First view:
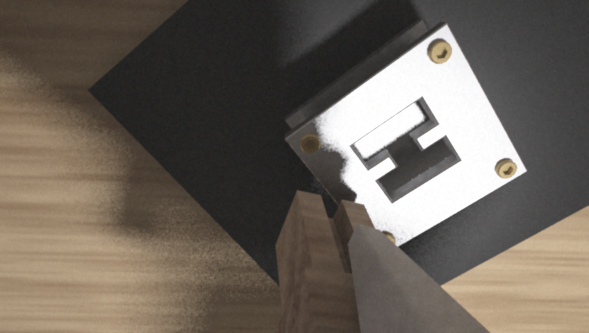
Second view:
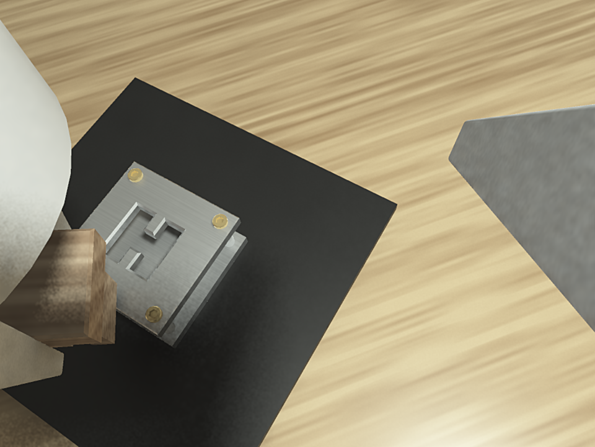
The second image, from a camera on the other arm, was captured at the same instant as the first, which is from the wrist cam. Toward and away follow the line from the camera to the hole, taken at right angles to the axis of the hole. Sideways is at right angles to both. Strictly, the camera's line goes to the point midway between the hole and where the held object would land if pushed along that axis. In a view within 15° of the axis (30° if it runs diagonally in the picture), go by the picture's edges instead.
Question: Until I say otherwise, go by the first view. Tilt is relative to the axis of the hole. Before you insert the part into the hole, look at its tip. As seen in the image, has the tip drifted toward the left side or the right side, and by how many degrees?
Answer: The left side, 2 degrees
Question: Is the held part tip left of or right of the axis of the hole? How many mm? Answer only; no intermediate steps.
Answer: 33.6 mm left
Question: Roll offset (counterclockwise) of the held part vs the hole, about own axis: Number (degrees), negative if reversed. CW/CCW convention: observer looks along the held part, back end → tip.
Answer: 35
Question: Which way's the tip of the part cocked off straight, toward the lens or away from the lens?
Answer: Toward
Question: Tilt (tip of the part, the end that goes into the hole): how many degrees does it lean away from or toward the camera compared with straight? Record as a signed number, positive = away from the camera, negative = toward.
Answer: -9°
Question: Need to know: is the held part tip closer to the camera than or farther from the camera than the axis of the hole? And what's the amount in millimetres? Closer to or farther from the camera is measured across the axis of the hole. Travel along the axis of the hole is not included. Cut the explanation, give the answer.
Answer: 10.5 mm farther
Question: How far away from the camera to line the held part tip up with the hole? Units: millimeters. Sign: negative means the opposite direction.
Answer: -10.5
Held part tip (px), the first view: x=318, y=225
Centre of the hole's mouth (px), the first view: x=406, y=153
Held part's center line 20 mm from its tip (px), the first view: x=331, y=272
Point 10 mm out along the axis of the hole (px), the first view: x=416, y=165
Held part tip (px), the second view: x=84, y=314
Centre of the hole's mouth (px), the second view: x=141, y=240
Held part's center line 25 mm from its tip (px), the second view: x=62, y=301
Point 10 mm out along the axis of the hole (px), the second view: x=133, y=230
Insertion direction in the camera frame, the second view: [0.06, 0.42, 0.90]
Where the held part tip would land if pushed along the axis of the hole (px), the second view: x=89, y=317
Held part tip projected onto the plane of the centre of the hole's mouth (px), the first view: x=317, y=218
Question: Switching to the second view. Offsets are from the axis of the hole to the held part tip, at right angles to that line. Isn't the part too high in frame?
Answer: No
